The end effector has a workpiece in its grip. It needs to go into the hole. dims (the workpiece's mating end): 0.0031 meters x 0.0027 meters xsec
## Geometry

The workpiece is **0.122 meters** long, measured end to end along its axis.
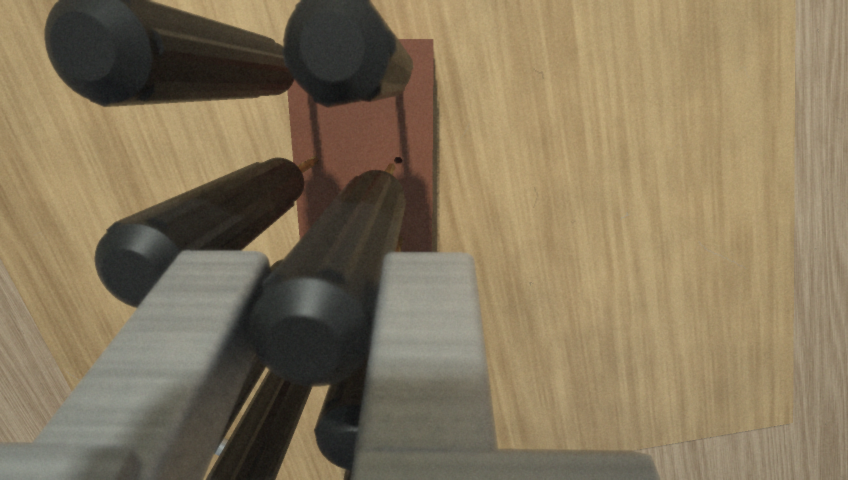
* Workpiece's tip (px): (391, 167)
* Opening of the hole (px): (398, 160)
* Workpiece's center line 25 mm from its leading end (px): (384, 180)
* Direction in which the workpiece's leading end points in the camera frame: [0.02, -0.31, 0.95]
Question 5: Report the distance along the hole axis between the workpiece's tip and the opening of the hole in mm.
Hard to tell when looking along the axis: probably 8 to 28 mm. A look from the side would settle it.
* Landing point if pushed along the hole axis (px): (394, 160)
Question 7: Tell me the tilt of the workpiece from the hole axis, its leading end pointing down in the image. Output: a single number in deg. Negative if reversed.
0
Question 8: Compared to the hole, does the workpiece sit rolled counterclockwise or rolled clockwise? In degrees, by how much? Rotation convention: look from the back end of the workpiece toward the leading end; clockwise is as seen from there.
Hard to tell from this view: probably between 21° clockwise and 9° counterclockwise. A closer look or another angle would help.
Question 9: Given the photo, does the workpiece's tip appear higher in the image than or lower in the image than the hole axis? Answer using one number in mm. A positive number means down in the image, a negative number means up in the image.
0
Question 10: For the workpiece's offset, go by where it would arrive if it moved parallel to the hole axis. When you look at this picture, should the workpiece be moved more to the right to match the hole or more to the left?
right
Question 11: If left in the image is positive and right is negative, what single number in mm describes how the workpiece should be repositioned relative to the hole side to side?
-1 mm
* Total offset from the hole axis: 1 mm
